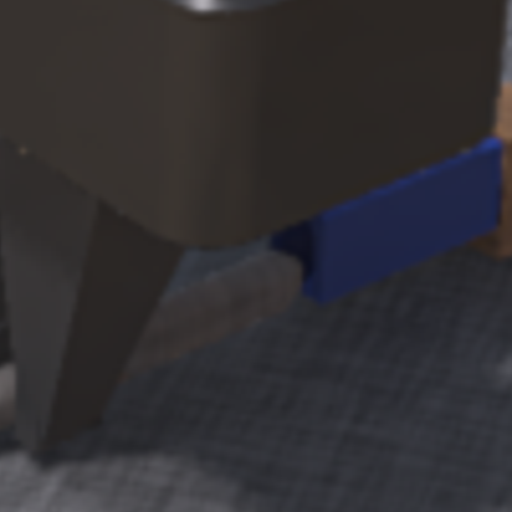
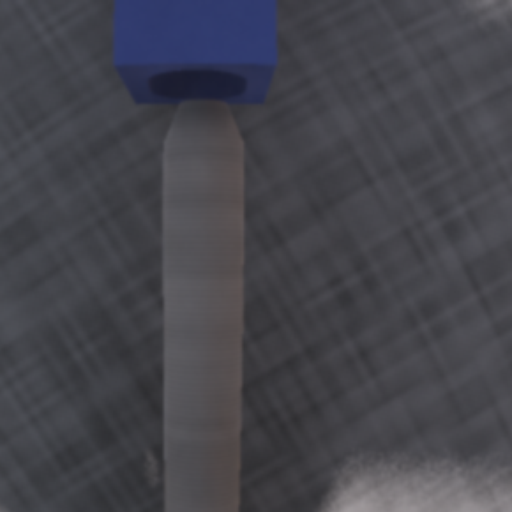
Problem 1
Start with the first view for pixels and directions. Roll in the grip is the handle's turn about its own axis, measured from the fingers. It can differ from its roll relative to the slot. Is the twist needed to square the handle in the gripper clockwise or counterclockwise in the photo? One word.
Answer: counterclockwise
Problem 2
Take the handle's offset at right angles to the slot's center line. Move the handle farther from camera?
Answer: No
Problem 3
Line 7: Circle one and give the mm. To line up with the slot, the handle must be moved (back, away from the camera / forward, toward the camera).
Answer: Forward, toward the camera, 2.7 mm
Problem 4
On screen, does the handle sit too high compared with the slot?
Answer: No
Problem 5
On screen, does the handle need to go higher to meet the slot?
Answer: Yes
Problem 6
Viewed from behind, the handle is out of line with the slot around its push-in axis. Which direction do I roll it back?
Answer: Counterclockwise
